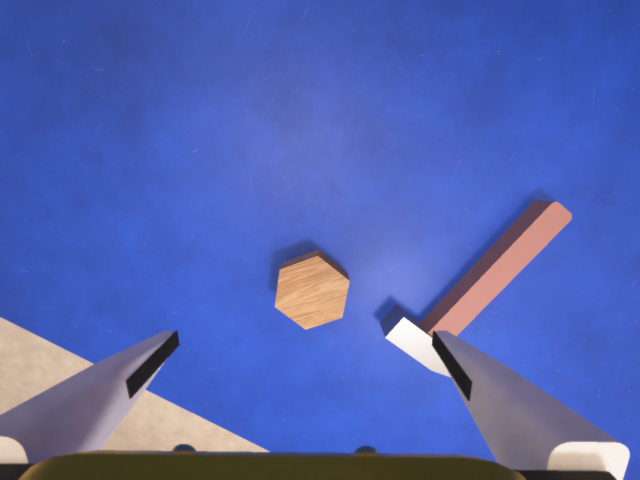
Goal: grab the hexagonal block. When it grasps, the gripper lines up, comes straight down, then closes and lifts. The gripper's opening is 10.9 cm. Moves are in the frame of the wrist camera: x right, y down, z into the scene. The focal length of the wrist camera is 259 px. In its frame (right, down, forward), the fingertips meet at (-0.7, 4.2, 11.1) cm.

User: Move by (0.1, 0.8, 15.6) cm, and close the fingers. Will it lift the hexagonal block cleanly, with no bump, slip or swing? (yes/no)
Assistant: yes

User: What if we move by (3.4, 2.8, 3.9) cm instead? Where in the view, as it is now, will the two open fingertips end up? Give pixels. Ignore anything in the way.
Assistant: (272, 360) and (461, 360)

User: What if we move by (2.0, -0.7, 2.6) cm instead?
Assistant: (243, 305) and (450, 305)

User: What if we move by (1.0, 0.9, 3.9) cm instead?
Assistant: (231, 328) and (419, 328)

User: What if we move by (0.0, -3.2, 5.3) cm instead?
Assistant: (223, 256) and (395, 255)

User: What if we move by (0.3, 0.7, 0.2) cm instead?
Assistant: (188, 353) and (438, 353)

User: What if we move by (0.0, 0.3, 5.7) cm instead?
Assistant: (225, 310) and (394, 309)

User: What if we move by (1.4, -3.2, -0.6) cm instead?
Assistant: (205, 265) and (473, 263)
